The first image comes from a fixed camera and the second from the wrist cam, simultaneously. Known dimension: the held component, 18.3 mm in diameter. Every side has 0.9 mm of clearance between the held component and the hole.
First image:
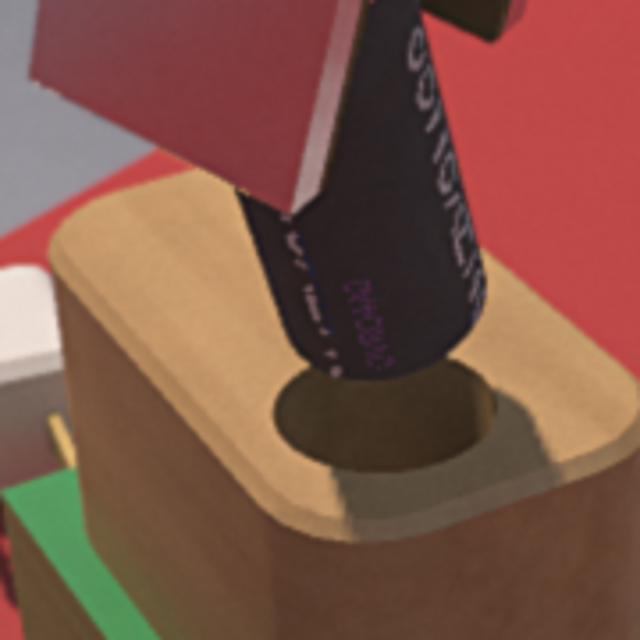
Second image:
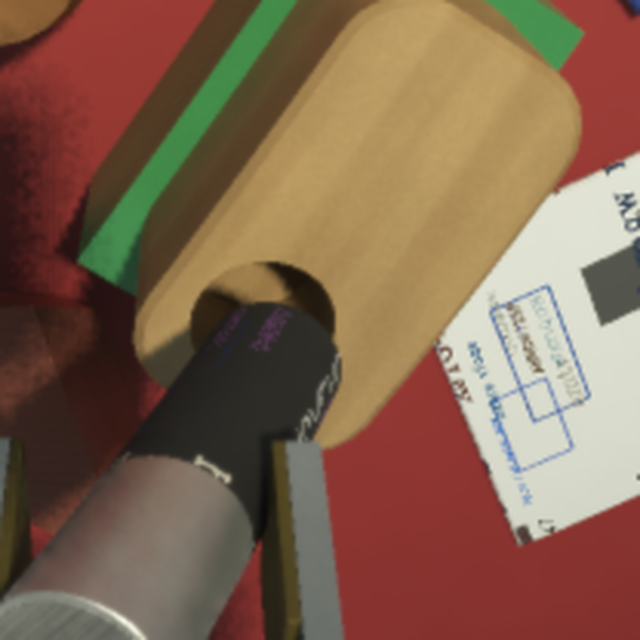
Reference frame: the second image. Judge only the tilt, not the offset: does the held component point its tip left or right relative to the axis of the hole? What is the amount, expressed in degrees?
19 degrees right

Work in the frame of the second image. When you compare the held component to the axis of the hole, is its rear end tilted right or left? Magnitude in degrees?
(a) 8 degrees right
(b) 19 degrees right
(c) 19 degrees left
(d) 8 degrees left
c

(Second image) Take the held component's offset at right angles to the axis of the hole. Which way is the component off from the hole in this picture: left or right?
right

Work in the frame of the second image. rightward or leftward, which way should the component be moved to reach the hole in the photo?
leftward

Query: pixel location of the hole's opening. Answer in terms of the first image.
(384, 407)

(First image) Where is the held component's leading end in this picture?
(384, 302)

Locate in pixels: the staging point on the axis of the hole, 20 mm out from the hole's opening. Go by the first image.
(376, 212)

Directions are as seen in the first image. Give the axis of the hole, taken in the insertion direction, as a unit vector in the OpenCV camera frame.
[0.04, 0.83, 0.56]

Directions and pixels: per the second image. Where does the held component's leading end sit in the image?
(274, 362)

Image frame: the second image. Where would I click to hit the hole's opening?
(262, 326)

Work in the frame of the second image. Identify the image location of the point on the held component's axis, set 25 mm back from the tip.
(213, 459)

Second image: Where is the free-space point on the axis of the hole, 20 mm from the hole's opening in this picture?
(271, 398)

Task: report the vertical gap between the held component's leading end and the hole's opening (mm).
10.6

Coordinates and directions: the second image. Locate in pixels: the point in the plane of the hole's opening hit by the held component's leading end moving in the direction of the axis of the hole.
(269, 325)

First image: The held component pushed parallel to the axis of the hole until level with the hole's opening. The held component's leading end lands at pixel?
(389, 402)
